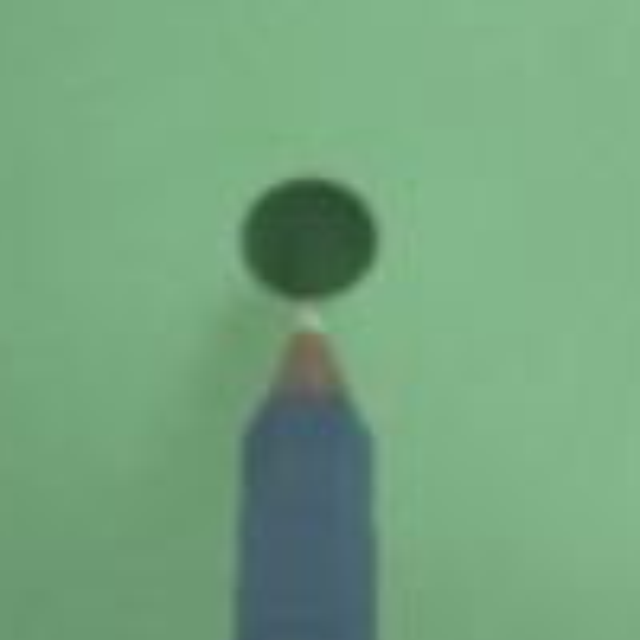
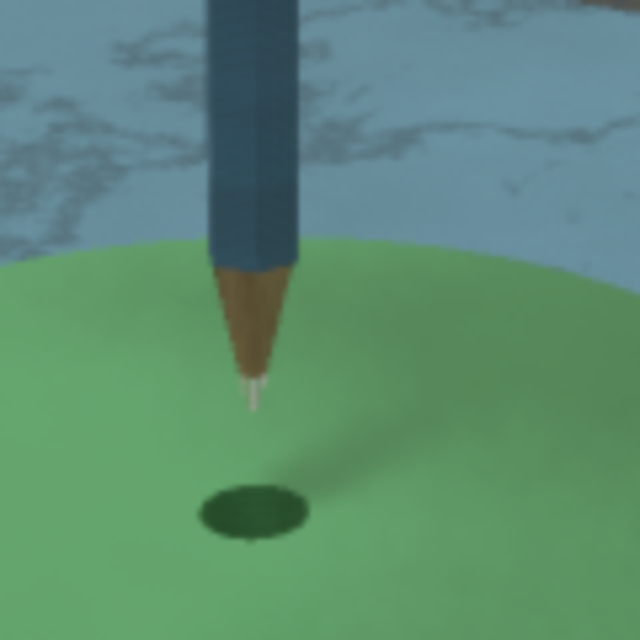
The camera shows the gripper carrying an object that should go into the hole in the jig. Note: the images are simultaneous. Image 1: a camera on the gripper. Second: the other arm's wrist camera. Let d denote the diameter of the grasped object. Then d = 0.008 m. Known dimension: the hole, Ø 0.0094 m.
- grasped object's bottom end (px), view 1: (309, 314)
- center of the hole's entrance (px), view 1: (309, 240)
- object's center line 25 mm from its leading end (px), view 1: (306, 546)
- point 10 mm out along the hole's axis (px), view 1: (309, 312)
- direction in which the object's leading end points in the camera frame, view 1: [0.00, -0.48, 0.88]
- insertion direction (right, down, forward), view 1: [0.00, -0.43, 0.90]
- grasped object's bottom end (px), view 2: (252, 409)
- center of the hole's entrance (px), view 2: (254, 512)
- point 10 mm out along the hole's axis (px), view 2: (250, 405)
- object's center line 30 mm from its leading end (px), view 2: (251, 61)
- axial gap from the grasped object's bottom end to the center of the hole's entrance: 0.94 cm
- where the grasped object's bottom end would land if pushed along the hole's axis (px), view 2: (256, 509)
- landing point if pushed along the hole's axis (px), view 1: (309, 247)
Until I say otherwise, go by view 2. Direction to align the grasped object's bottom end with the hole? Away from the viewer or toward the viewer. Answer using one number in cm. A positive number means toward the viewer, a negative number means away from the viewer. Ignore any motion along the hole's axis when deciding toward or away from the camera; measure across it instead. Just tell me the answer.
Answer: 0.05
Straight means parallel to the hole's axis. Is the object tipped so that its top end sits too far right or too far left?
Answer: right
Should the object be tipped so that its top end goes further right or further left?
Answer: left
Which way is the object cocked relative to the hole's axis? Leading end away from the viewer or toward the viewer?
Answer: toward
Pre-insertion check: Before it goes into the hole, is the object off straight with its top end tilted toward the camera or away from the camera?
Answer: Its top end is tilted 3° away from the camera.
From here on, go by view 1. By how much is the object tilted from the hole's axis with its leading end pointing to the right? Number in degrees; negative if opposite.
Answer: 0
